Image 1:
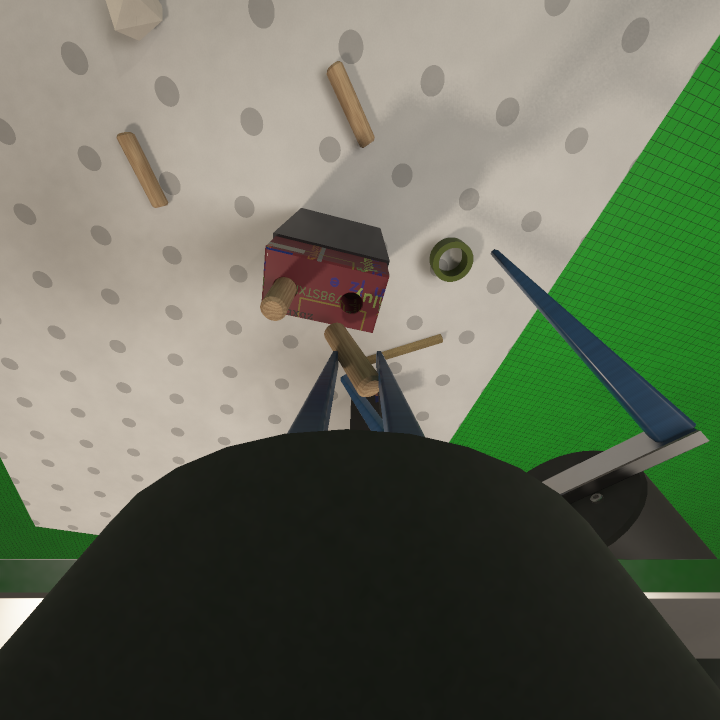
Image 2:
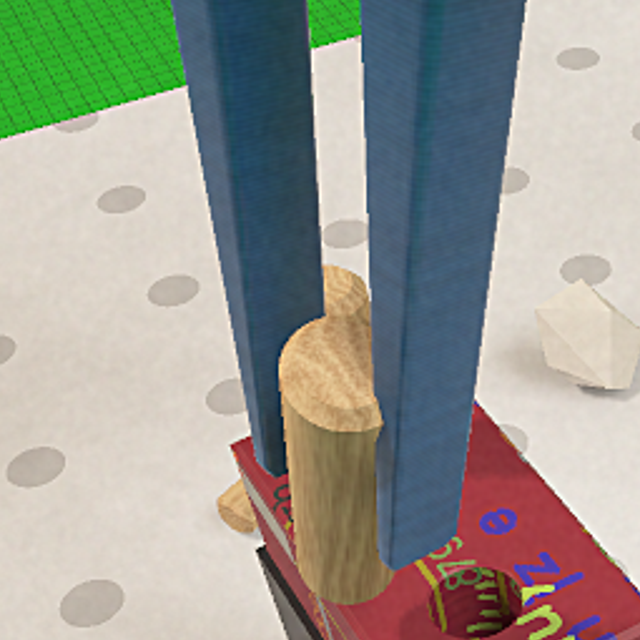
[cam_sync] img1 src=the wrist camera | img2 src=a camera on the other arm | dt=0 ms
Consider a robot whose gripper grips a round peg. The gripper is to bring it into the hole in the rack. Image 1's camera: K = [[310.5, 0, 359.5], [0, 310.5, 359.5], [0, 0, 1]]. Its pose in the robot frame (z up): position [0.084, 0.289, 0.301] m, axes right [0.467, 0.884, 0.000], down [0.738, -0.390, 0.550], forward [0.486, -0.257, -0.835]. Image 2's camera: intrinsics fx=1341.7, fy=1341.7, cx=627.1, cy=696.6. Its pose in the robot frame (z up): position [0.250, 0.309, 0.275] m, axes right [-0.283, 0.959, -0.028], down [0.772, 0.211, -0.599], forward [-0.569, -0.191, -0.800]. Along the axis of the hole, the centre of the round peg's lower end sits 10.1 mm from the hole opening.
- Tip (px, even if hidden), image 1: (333,331)
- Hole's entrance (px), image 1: (351,303)
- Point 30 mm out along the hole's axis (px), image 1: (349,328)
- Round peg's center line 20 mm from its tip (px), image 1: (347,351)
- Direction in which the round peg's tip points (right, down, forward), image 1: [-0.39, -0.58, 0.72]
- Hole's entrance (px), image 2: (475,600)
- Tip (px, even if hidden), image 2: (347,563)
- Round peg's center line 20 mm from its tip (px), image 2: (347,497)
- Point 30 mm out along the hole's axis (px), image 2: (444,432)
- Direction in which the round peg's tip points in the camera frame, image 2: [-0.19, 0.28, 0.94]
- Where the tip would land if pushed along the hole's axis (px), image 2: (361,614)
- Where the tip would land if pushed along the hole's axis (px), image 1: (335,322)
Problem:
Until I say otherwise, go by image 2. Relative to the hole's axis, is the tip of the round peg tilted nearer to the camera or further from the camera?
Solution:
Further
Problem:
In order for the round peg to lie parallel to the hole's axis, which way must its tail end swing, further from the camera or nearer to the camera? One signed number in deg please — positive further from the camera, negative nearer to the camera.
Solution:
22.7
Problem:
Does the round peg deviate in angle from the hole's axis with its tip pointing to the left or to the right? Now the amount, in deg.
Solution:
7.1° left
